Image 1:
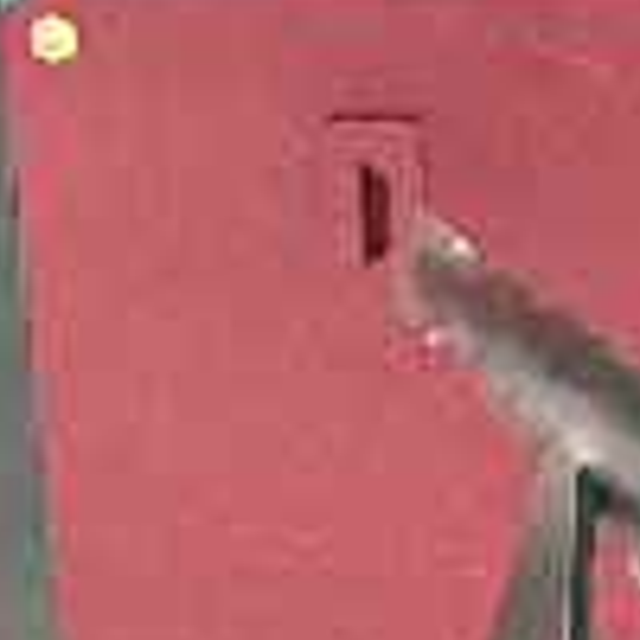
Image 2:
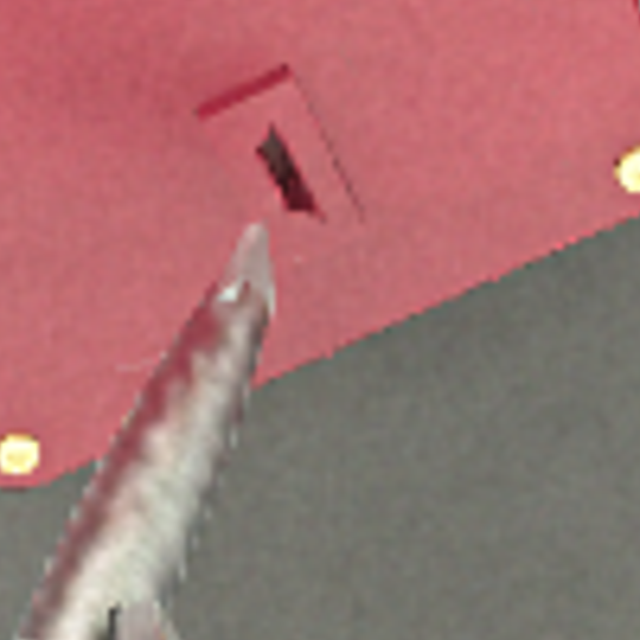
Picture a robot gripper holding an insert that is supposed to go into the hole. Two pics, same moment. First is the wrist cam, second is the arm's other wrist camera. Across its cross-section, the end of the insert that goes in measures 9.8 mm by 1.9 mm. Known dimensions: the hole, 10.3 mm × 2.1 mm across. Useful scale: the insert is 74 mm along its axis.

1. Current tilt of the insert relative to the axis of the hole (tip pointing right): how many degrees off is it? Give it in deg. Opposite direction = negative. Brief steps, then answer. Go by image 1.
Tip at (411,251)
30 mm back along its center line: (560,386)
If it were straight, that would be at (368,390)
The difference has a component of 182.6 px right
At about 12.98 px/mm, that's 182.6 / 12.98 = 14.1 mm
Its tail end leans asin(14.1 / 30) = 28° that way, so its tip points left
Answer: -28
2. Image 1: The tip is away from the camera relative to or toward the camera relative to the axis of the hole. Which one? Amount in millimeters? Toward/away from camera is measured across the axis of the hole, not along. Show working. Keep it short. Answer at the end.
Image 1: tip at (411,251), hole at (374,215)
Image 2: tip at (260,258), hole at (285,177)
Let g be the gap along the axis, d the offset away from image 1's camera, and s the offset to the right in image 1
s ≈ 4.0 mm
In image 1 it looks 2.0 mm out along the axis: 0.36 g + 0.93 d - 0.02 s = 2.0
In image 2 it looks 5.6 mm out along the axis: 0.55 g - 0.81 d - 0.2 s = 5.6
Solving: g = 9.5 mm, d = -1.4 mm
Answer: Toward, 1.4 mm
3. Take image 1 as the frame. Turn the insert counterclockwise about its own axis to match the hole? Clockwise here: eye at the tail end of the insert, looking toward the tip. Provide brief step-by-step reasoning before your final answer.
Across its tip, its midline runs from (398,298) to (423,204)
Matched to the hole, that would run from (412,298) to (409,204)
So it's rolled about 18° clockwise
Answer: Yes
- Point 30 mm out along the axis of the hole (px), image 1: (329,344)
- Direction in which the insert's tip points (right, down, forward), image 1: [-0.47, -0.34, 0.81]
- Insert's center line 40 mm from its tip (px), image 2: (100,605)
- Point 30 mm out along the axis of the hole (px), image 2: (358,379)
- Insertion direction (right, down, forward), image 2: [-0.10, -0.59, 0.80]
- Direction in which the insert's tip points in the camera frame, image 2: [0.36, -0.68, 0.64]
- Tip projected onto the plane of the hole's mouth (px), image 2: (240,199)
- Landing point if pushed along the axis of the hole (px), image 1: (422,214)
